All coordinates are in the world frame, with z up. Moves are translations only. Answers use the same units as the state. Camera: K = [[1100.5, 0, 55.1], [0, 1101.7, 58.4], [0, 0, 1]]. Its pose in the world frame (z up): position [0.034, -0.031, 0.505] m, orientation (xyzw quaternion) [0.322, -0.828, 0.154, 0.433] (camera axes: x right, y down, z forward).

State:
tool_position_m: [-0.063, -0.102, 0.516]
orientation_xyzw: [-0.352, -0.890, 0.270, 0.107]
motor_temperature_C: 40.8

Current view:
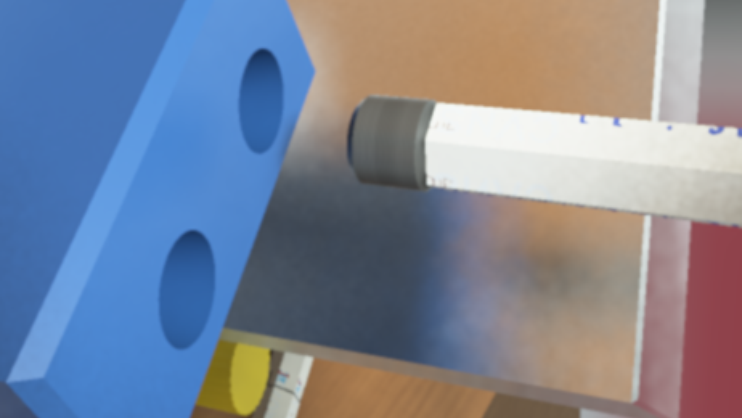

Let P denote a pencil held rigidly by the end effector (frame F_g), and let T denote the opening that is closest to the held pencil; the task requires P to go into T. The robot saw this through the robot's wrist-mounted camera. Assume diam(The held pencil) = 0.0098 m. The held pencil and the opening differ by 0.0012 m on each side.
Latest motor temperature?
40.8 C

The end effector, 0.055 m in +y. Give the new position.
[-0.063, -0.047, 0.516]
